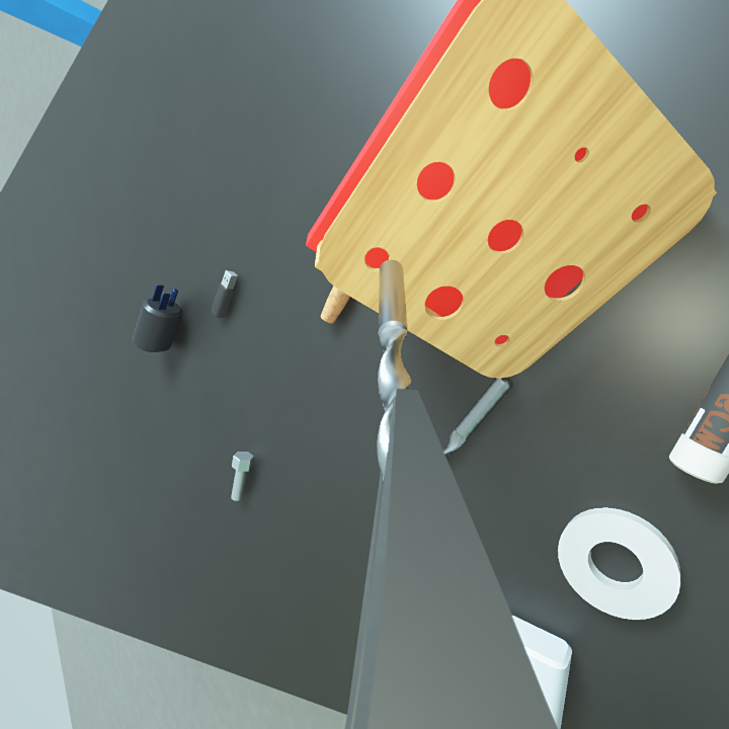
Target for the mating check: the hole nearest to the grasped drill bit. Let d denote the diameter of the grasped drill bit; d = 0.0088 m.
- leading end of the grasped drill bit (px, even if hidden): (391, 269)
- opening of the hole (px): (377, 259)
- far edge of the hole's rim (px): (378, 270)
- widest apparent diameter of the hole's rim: 25 px
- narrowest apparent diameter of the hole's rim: 23 px
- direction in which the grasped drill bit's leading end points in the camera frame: [0.03, -0.65, 0.76]
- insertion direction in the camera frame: [-0.03, -0.63, 0.78]
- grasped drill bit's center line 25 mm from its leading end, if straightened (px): (397, 304)
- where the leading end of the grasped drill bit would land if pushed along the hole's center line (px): (389, 259)

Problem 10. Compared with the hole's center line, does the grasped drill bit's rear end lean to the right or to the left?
left

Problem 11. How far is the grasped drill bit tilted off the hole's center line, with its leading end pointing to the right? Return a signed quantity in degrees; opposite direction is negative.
3.8

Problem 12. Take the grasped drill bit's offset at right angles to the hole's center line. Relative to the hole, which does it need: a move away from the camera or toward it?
toward

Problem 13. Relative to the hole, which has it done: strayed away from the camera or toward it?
away

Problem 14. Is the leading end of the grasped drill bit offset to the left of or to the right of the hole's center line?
right

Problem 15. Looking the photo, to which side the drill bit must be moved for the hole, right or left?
Left

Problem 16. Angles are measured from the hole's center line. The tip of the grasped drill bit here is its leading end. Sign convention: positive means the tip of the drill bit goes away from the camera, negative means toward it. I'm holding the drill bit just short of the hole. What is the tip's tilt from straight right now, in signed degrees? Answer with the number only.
-1.6

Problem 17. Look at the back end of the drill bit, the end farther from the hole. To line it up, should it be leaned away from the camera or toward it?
Toward it
